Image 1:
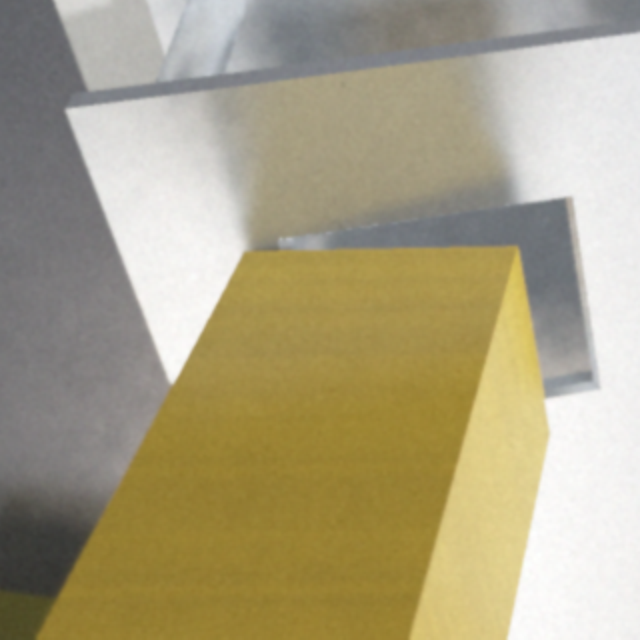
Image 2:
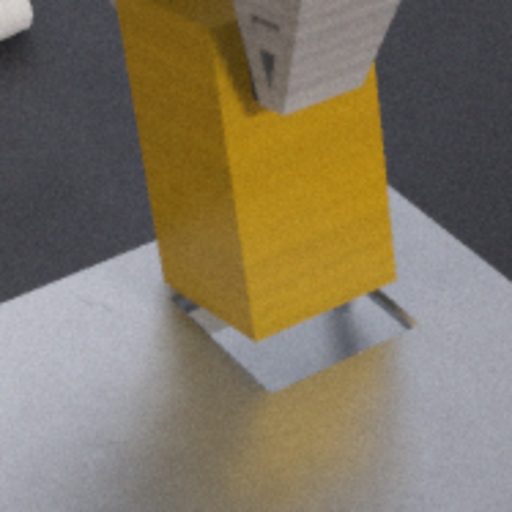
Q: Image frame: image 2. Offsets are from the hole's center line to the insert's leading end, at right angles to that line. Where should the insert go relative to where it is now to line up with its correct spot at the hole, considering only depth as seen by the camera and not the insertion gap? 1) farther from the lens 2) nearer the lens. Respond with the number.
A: 2

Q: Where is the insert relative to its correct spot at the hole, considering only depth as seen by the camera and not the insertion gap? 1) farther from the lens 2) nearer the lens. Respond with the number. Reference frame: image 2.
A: 1

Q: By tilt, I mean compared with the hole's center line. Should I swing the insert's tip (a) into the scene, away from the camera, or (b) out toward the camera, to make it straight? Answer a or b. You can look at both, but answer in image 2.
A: a

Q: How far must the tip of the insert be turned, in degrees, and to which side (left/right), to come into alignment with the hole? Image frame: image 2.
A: 6 degrees, left

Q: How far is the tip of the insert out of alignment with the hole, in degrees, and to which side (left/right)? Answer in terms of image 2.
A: 6 degrees, right

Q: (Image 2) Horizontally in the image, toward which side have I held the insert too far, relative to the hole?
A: The left.

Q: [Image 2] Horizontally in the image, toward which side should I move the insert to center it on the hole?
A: The right.
